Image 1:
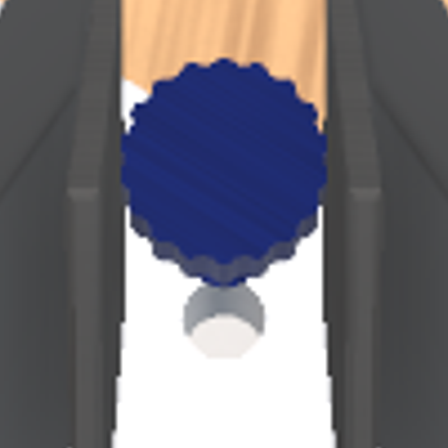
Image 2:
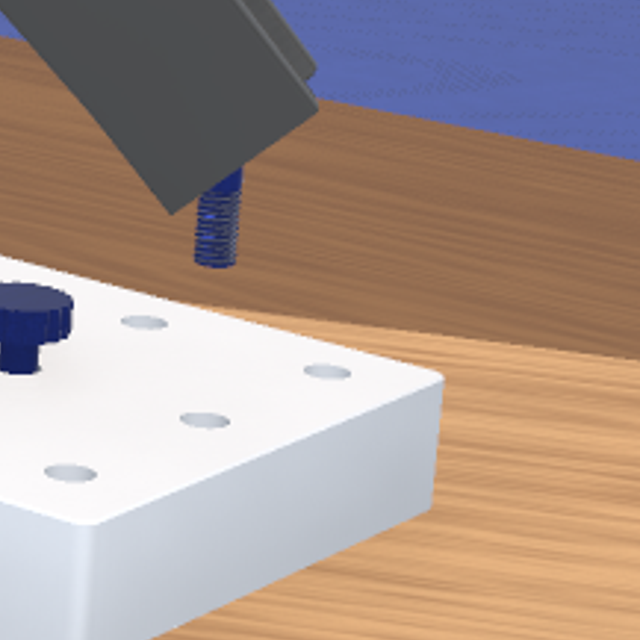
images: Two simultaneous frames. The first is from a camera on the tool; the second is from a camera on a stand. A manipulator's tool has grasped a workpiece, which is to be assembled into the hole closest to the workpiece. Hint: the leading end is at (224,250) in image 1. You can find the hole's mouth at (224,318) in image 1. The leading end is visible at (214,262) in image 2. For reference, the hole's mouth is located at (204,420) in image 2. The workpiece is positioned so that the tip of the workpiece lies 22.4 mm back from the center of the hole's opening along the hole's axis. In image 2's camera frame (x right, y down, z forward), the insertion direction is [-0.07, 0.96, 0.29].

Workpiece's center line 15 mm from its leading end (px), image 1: (224,193)
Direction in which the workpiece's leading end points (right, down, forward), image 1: [0.00, 0.46, 0.89]
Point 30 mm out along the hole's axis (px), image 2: (222,208)
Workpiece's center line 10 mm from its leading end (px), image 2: (220,191)
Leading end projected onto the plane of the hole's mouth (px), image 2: (201,420)
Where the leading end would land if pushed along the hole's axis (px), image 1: (224,324)
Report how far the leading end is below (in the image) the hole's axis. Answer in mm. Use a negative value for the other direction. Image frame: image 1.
0
